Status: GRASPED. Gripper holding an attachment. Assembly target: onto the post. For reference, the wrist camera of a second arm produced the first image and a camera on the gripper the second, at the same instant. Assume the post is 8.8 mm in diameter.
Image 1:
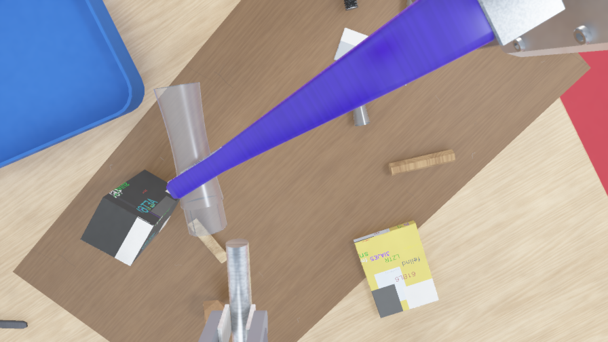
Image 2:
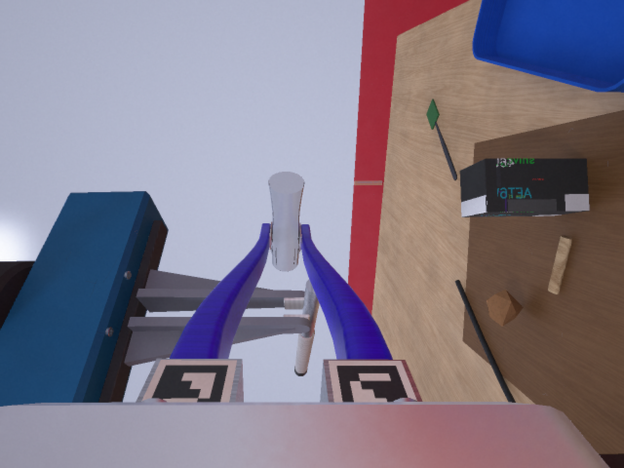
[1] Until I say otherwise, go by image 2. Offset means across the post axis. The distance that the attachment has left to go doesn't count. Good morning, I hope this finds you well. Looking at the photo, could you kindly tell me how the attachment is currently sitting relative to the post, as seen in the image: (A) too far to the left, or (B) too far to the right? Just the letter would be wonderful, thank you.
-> A
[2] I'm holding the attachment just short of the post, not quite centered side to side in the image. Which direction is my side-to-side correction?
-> Rightward.
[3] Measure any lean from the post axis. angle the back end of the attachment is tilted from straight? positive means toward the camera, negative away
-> -7°
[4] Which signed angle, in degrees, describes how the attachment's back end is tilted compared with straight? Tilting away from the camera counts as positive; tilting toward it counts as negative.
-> +7°
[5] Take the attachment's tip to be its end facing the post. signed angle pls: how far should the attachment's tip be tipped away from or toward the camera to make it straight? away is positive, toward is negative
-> +7°
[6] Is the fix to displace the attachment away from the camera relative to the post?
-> No
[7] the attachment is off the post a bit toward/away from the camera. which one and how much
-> away, 5 mm
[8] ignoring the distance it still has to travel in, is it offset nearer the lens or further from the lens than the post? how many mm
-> further from the lens, 5 mm
